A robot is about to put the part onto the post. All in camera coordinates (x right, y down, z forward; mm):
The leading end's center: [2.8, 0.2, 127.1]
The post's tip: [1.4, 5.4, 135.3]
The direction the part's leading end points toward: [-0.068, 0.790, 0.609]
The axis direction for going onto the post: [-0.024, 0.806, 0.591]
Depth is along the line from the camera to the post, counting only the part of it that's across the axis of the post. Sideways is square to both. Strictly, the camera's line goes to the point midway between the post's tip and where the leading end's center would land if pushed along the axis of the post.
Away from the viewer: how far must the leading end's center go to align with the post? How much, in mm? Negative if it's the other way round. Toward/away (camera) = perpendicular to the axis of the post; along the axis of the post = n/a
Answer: 3.5

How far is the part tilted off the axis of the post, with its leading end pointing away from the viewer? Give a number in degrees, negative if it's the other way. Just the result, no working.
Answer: 1

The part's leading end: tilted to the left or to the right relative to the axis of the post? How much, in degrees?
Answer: 3° left

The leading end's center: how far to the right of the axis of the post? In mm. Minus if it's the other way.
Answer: 1.4
